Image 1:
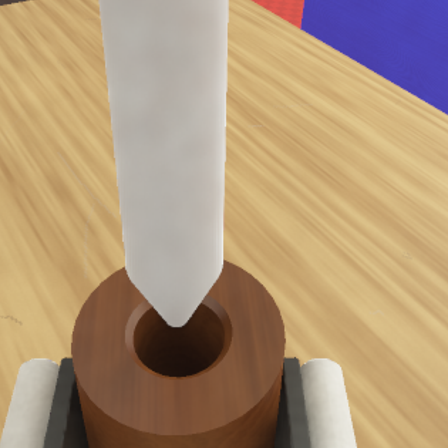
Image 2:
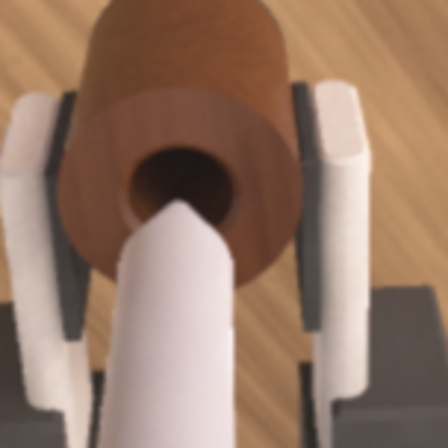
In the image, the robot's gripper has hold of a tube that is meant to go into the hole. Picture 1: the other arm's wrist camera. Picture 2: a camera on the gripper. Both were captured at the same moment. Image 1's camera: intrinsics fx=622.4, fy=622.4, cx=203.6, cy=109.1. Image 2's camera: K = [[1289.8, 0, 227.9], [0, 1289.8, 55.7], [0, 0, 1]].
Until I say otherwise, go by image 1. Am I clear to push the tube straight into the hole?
Yes. It's lined up and straight, so guide it straight in.
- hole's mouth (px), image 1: (178, 330)
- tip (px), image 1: (176, 317)
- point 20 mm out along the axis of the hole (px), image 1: (173, 203)
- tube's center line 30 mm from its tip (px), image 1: (168, 98)
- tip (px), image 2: (178, 213)
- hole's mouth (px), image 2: (180, 198)
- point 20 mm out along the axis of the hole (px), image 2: (174, 314)
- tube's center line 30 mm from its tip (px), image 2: (168, 411)
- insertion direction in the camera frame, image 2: [-0.01, -0.41, 0.91]
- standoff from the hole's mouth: 2.6 mm
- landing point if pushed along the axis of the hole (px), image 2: (178, 199)
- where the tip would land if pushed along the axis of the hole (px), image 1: (177, 332)
